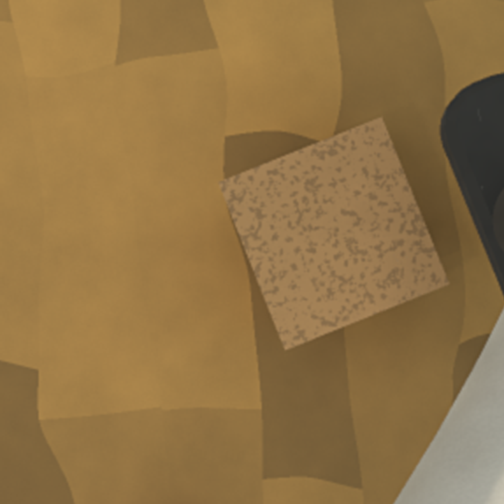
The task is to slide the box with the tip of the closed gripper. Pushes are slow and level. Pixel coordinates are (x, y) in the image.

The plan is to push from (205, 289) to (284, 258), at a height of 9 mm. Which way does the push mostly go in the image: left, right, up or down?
right

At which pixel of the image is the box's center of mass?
(332, 236)

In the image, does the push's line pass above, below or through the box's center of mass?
Through it

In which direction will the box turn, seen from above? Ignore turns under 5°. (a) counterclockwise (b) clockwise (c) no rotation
c
